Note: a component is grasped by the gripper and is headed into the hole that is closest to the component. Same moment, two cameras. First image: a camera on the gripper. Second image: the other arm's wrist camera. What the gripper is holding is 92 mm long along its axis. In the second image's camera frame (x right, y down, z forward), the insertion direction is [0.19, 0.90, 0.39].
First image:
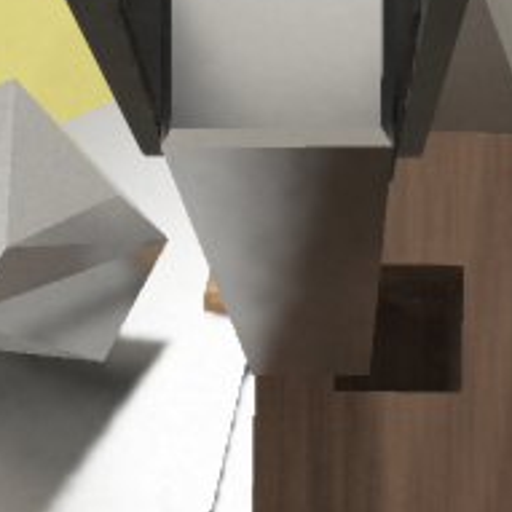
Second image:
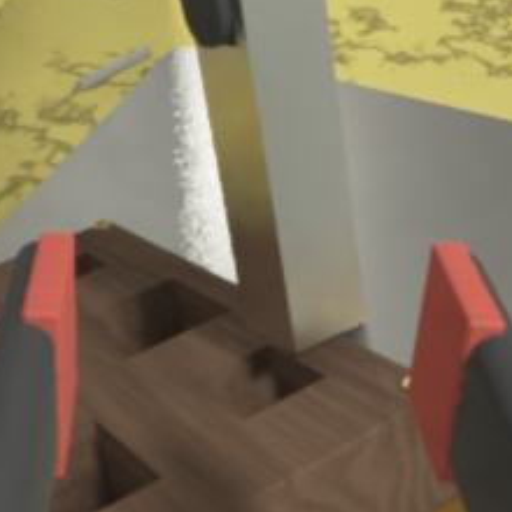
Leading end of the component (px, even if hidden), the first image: (310, 318)
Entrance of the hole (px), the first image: (398, 327)
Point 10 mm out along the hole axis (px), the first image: (403, 312)
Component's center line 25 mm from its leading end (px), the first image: (305, 272)
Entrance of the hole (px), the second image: (256, 380)
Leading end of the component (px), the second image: (305, 327)
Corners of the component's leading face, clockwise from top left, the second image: (252, 330), (312, 302), (360, 324), (298, 354)
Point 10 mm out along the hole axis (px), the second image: (249, 345)
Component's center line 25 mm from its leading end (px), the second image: (291, 237)
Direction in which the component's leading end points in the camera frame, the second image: [0.17, 0.91, 0.38]
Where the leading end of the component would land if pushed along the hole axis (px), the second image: (309, 351)
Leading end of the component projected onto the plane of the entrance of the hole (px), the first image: (311, 329)
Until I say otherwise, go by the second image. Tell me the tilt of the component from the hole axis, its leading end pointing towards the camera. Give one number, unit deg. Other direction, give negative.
1
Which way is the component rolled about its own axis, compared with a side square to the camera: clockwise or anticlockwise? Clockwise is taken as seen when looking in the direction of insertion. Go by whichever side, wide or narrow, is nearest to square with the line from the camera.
Anticlockwise
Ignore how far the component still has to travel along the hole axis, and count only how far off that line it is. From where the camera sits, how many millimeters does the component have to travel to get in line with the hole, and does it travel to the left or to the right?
14.6 mm, to the left
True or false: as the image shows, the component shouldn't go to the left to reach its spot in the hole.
False
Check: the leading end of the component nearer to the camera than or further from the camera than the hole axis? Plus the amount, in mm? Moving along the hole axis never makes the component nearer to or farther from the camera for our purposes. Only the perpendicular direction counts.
9.4 mm further
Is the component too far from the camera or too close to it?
Too far from the camera, by 9.4 mm.
